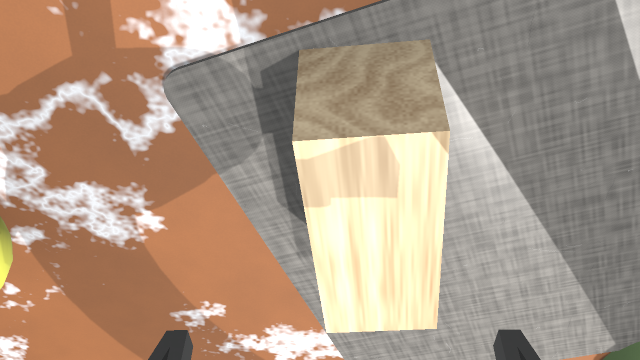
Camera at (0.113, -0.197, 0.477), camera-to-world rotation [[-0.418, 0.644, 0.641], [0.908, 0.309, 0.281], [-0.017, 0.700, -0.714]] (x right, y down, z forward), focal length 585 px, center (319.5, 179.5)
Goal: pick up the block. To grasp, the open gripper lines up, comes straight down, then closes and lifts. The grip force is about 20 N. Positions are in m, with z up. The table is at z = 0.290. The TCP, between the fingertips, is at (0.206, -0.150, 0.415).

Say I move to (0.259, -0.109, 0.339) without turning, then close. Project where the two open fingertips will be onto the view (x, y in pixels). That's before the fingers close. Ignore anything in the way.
(294, 248) and (459, 247)

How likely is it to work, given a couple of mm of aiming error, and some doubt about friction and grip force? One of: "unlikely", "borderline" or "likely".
borderline

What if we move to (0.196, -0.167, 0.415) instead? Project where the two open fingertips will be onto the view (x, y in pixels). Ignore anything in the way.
(118, 289) and (455, 288)

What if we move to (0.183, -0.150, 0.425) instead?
(218, 327) and (595, 326)

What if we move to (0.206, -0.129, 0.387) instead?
(295, 254) and (545, 253)

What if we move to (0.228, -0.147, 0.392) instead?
(196, 297) and (437, 296)

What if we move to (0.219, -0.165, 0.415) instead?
(104, 349) and (398, 349)

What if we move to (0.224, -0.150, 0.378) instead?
(196, 244) and (426, 242)
